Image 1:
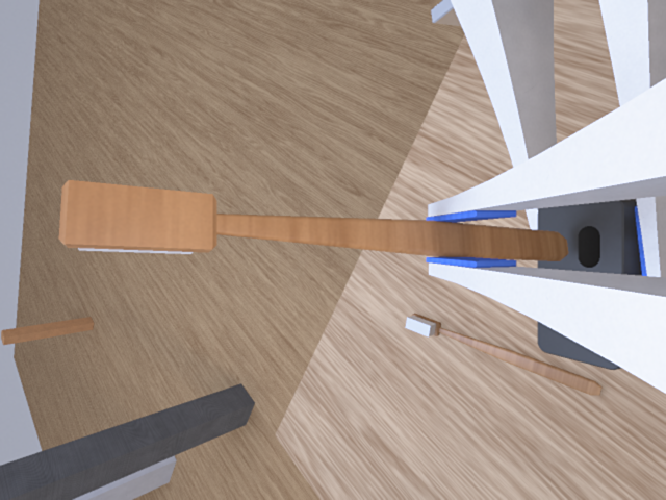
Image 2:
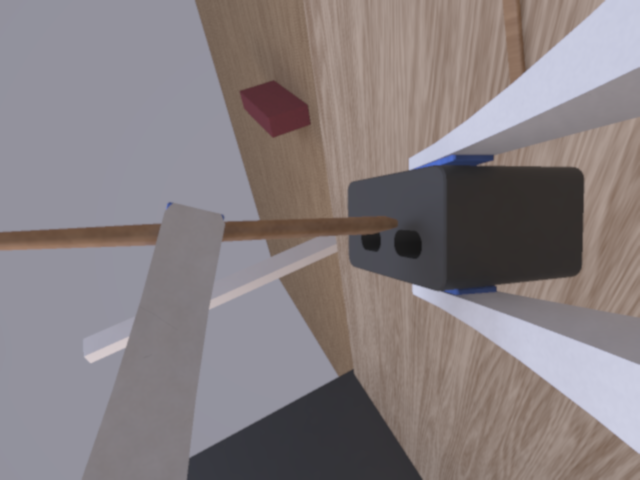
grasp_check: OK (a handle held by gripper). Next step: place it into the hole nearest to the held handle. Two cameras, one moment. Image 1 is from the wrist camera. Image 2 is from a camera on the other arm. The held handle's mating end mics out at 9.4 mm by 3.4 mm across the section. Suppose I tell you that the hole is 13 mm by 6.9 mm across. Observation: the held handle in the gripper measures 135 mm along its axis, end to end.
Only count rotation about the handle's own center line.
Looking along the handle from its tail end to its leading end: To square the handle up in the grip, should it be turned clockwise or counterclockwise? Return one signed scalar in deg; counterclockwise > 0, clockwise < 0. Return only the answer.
-10
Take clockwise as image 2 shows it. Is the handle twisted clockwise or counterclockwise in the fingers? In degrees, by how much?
counterclockwise, 10°
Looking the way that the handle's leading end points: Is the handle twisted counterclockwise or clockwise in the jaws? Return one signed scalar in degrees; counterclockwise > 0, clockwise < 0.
10
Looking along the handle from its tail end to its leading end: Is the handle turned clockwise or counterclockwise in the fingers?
counterclockwise
